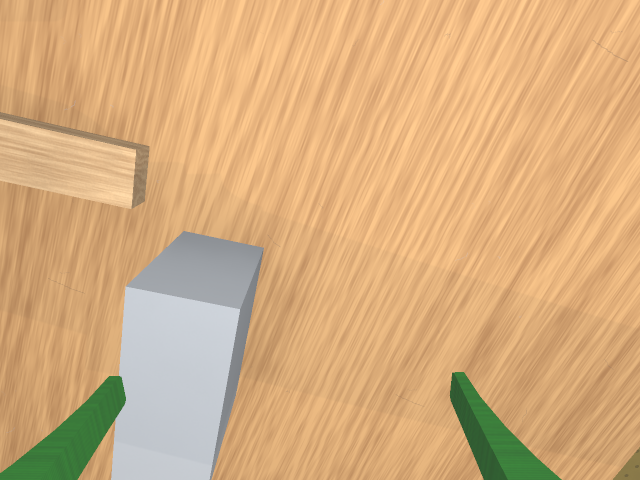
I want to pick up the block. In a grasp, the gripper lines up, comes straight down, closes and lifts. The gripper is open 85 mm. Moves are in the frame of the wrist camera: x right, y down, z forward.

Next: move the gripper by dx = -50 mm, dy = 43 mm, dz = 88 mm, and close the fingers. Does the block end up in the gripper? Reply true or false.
true
